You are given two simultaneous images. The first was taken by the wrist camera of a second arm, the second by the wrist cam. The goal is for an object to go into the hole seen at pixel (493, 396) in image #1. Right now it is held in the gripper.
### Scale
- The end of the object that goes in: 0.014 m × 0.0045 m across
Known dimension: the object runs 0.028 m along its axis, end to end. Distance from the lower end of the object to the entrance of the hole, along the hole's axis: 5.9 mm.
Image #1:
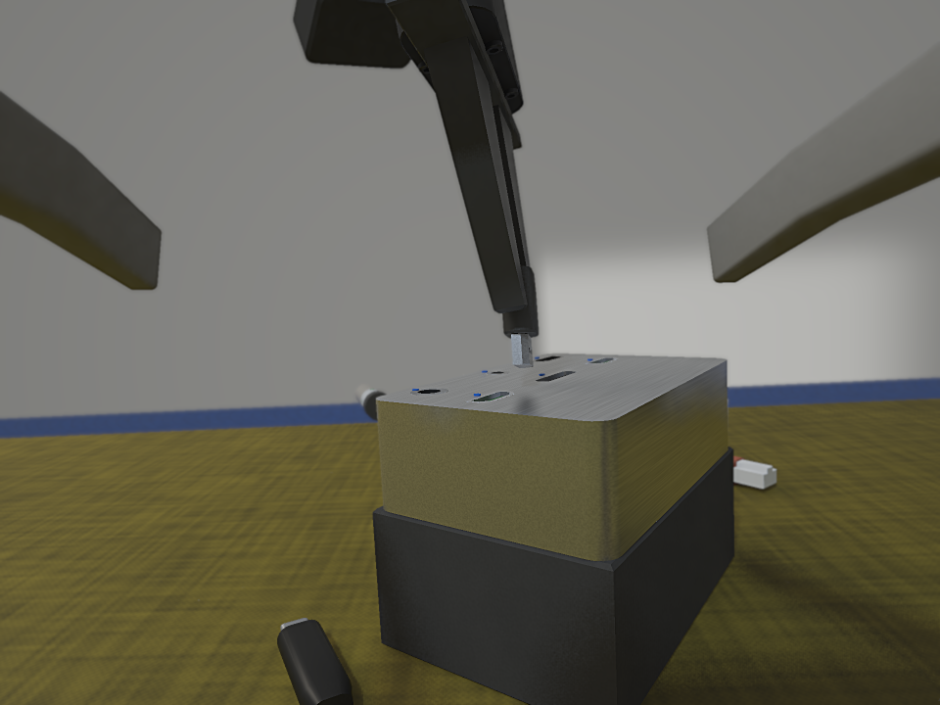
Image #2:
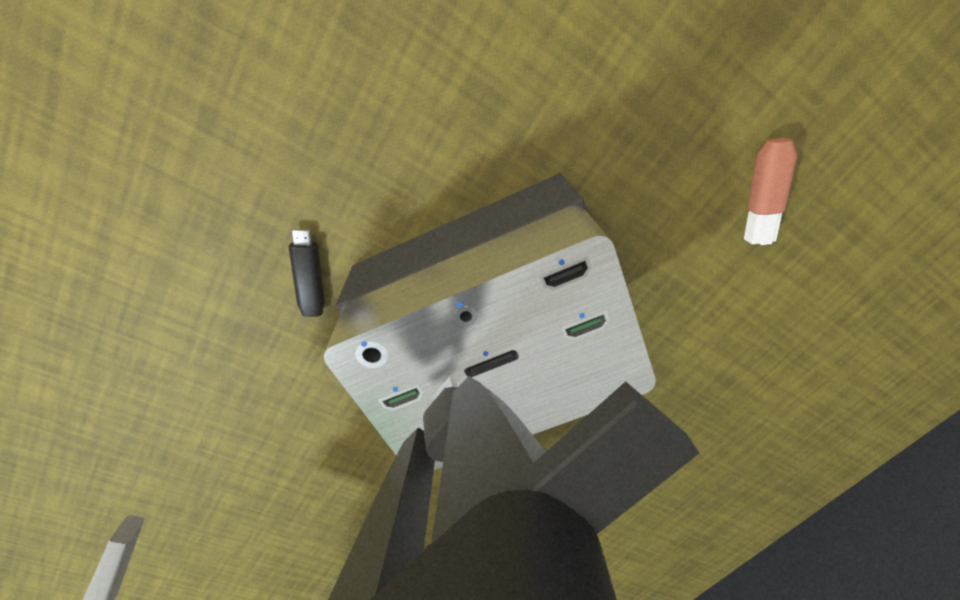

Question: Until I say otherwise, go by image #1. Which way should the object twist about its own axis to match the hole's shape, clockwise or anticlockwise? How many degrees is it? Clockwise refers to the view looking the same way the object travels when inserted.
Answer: Clockwise, 25°
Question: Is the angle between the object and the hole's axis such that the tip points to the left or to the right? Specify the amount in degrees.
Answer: Right, 1°
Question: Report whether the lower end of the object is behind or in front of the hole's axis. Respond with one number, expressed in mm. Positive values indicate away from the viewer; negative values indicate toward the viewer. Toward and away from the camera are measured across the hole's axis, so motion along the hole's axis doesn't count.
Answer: 14
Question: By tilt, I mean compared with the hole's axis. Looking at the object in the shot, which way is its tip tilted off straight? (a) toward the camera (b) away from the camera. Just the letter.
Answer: a
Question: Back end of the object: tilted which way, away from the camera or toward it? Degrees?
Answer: Away from the camera, 12°
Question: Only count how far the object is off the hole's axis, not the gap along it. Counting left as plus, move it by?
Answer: 9 mm
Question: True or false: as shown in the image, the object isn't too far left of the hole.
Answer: True
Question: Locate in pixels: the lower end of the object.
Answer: [523, 366]
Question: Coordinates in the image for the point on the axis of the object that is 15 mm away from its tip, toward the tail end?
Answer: [520, 315]
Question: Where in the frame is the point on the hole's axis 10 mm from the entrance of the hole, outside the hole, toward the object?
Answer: [491, 359]
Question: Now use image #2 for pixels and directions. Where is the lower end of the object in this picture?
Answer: [442, 393]
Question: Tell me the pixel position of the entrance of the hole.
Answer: [402, 398]
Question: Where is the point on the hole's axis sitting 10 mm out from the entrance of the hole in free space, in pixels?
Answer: [399, 417]
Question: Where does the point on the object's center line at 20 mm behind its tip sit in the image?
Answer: [447, 425]
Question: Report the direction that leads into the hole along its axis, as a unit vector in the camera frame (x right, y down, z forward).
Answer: [-0.06, -0.48, 0.87]
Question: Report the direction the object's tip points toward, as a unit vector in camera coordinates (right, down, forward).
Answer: [-0.16, -0.31, 0.94]
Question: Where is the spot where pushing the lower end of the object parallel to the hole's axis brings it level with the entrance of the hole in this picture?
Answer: [442, 383]
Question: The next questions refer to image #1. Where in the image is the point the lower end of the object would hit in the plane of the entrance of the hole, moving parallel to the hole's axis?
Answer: [524, 386]
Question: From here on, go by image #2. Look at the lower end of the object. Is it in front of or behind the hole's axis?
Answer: In front
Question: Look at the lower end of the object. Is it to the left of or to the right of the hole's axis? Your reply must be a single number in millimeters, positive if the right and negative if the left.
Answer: 14
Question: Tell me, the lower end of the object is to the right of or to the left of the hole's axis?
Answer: Right
